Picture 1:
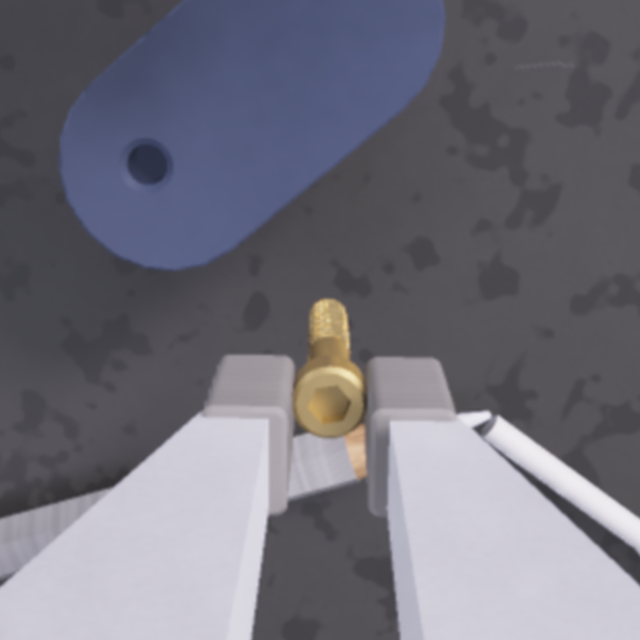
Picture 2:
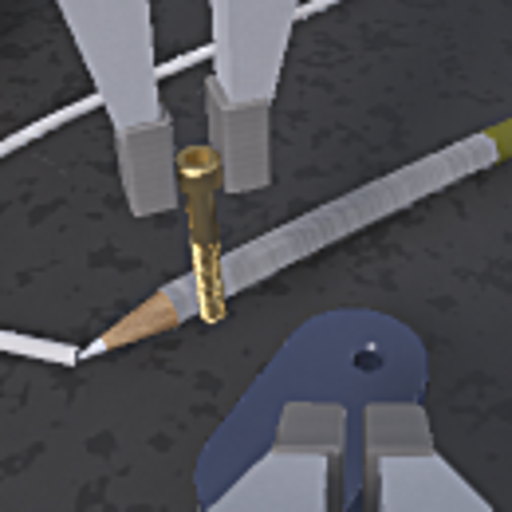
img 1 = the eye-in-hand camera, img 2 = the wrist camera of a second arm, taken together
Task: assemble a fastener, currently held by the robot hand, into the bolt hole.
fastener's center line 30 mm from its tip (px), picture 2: (200, 190)
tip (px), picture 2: (213, 312)
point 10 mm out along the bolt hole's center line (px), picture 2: (370, 319)
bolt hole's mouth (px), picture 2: (367, 357)
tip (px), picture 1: (328, 316)
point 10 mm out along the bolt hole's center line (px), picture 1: (132, 177)
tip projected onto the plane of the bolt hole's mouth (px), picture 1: (328, 312)
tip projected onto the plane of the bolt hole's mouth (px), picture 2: (214, 319)
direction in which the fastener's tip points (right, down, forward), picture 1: [-0.01, -0.31, 0.95]
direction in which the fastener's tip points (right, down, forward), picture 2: [-0.04, 0.58, 0.82]
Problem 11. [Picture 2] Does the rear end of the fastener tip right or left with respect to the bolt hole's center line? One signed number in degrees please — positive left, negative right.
0.1
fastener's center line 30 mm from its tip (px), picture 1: (329, 384)
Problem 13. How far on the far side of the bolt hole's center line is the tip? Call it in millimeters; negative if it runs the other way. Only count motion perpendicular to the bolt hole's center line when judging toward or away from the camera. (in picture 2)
10.5
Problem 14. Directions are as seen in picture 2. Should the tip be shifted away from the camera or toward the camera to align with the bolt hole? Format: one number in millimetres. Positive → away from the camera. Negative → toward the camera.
-10.5
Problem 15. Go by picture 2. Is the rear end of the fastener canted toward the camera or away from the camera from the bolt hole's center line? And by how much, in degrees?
toward, 1.5 degrees
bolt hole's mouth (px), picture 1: (146, 165)
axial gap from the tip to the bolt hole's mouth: 2.1 mm
